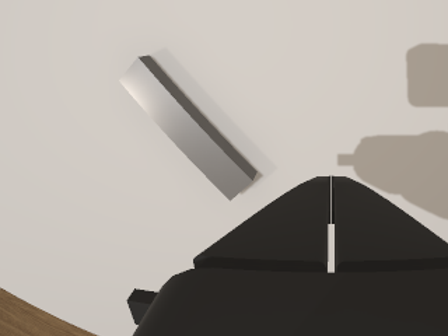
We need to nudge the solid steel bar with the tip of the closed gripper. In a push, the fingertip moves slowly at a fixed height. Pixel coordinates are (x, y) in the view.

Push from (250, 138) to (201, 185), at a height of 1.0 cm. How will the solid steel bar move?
It slides, and turns clockwise by about 35° (seen from above).
